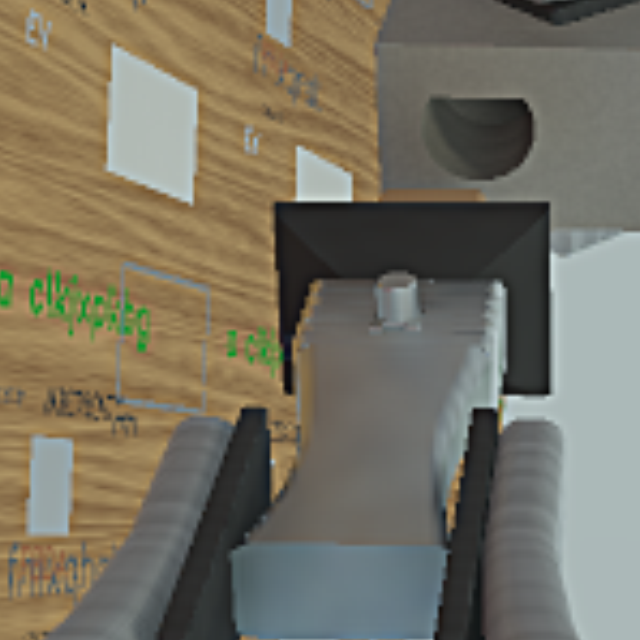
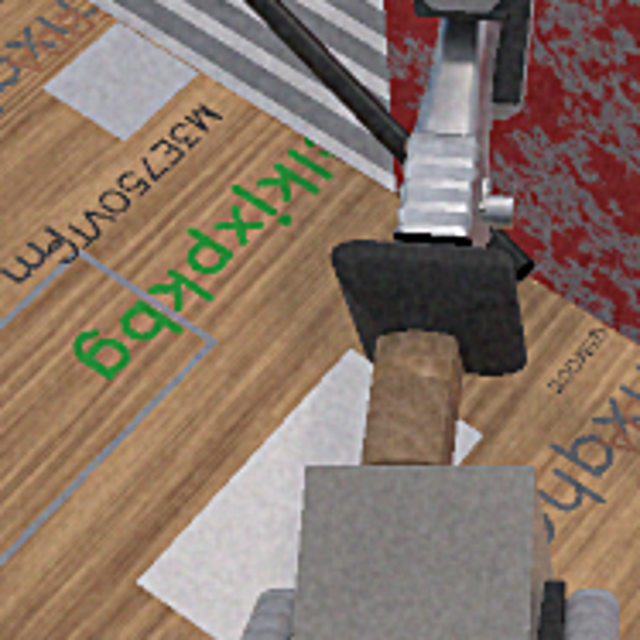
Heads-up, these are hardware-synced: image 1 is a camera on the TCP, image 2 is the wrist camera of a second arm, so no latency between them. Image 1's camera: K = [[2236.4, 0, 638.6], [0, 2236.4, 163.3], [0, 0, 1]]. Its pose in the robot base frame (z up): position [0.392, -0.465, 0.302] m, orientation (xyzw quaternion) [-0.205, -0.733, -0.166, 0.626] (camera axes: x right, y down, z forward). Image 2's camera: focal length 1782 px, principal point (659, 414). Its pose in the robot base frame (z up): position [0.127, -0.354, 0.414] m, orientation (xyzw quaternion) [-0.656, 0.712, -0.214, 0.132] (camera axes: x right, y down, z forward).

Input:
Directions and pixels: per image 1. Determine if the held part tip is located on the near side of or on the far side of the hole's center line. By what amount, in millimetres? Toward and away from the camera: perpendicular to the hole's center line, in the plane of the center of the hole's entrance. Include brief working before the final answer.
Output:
Image 1: tip at (434, 218), hole at (477, 128)
Image 2: tip at (413, 477), hole at (460, 550)
Let g be the gap along the axis, d the offset away from image 1's camera, and s the offset to the right in image 1
s ≈ -2.1 mm
In image 1 it looks 9.5 mm out along the axis: 0.42 g + 0.91 d + 0.01 s = 9.5
In image 2 it looks 7.5 mm out along the axis: 0.95 g - 0.11 d + 0.29 s = 7.5
Solving: g = 9.3 mm, d = 6.2 mm
Answer: 6.2 mm to the far side
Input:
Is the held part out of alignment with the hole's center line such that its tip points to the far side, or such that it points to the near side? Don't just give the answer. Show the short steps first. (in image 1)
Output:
Tip at (434, 218)
50 mm back along its center line: (374, 466)
If it were straight, that would be at (362, 503)
The difference has a component of 38.3 px to the near side
At about 10.86 px/mm, that's 38.3 / 10.86 = 3.5 mm
Its tail end leans asin(3.5 / 50) = 4° that way, so its tip points to the far side
Answer: far side
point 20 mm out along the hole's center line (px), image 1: (457, 216)
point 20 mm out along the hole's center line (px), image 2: (468, 368)
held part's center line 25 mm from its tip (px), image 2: (440, 261)
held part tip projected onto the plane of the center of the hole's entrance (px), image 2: (409, 561)
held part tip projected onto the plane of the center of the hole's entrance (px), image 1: (444, 178)
